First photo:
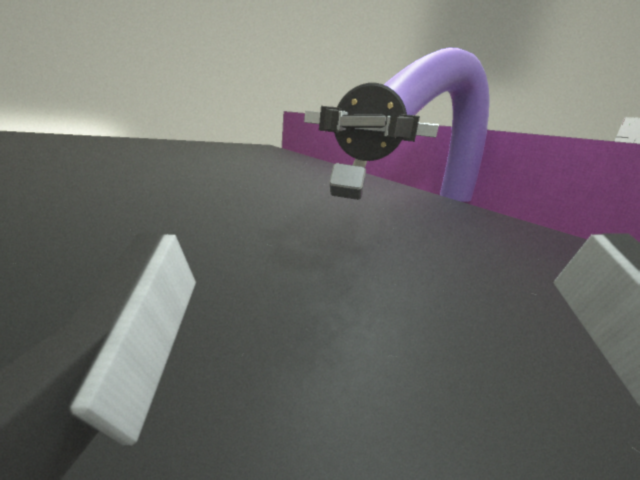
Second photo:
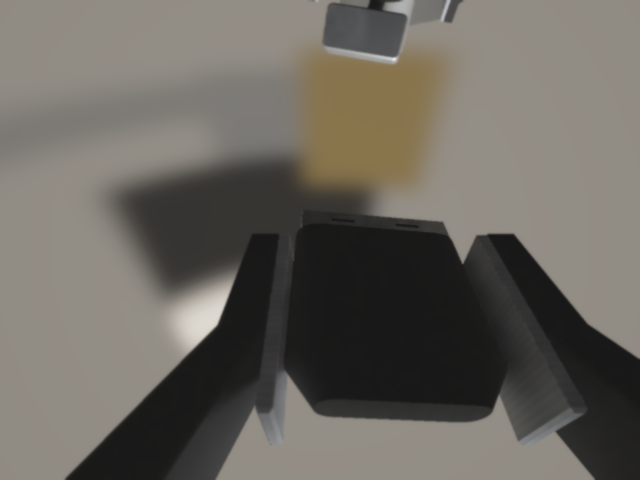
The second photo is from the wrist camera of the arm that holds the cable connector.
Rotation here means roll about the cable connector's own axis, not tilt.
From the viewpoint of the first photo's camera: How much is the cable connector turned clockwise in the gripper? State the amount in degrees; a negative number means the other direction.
-6
